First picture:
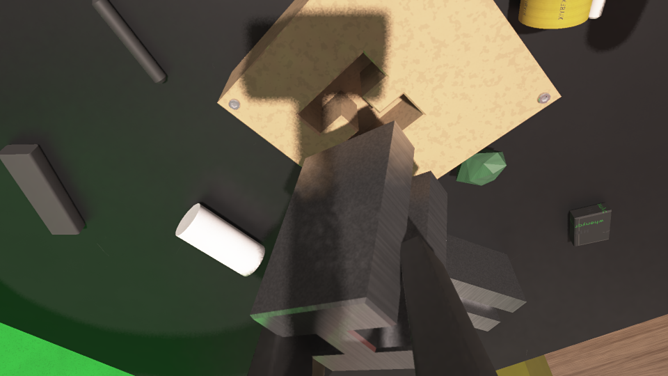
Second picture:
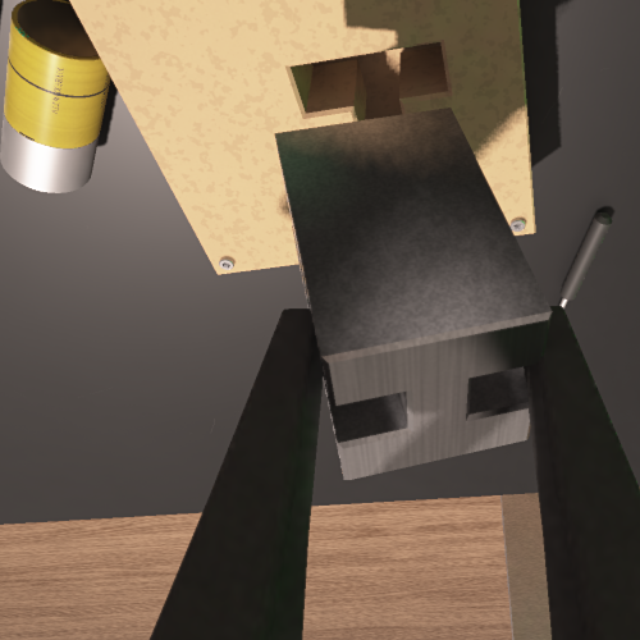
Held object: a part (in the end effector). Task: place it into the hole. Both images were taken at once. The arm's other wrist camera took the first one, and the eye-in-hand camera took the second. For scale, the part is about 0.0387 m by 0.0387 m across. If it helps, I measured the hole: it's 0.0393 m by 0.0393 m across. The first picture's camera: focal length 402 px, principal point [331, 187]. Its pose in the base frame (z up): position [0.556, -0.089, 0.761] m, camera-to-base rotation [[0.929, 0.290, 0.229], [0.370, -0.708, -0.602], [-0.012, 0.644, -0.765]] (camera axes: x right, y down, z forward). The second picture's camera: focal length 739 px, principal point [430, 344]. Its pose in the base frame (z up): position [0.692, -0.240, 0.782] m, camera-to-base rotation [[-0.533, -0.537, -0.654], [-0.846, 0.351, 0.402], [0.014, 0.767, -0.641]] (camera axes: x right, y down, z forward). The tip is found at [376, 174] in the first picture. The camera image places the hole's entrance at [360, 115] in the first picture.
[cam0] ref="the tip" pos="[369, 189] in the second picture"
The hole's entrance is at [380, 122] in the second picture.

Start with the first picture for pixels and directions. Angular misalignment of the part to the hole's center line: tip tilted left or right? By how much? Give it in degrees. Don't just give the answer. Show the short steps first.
Tip at [376, 174]
50 mm back along its center line: [354, 294]
If it were straight, that would be at [389, 284]
The difference has a component of 36.3 px left
At about 3.47 px/mm, that's 36.3 / 3.47 = 10.5 mm
Its tail end leans asin(10.5 / 50) = 12° that way, so its tip points right
So: right, 12°
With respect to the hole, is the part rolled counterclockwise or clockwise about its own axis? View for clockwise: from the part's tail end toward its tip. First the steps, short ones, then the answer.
Across its tip, its midline runs from [337, 187] to [420, 158]
Matched to the hole, that would run from [342, 192] to [416, 153]
So it's rolled about 9° clockwise
So: clockwise
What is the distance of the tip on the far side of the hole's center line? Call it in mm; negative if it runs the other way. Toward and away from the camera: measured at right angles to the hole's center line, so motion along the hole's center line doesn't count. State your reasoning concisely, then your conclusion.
The first picture: tip at [376, 174], hole at [360, 115]
The second picture: tip at [369, 189], hole at [380, 122]
Let g be the gap along the axis, d the offset away from the first picture's camera, and s the offset to the right in the first picture
s ≈ 4.0 mm
In the first picture it looks 22.3 mm out along the axis: 0.5 g + 0.86 d - 0.02 s = 22.3
In the second picture it looks 15.4 mm out along the axis: 0.55 g - 0.77 d - 0.32 s = 15.4
Solving: g = 36.8 mm, d = 4.6 mm
So: +4.6
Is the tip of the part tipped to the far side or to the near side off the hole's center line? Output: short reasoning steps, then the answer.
If it were straight, the part would be seen about 39° from end-on
It's seen about 46° from end-on
Its tail end leans 46 - 39 = 7° to the far side, so its tip points to the near side
So: near side
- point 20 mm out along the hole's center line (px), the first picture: [362, 140]
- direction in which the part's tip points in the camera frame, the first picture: [0.20, -0.73, 0.65]
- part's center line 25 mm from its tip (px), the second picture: [392, 260]
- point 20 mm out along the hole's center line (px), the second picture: [378, 167]
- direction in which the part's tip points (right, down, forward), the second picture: [-0.25, -0.74, 0.62]
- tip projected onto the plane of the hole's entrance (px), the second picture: [374, 103]
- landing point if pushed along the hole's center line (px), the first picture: [370, 123]
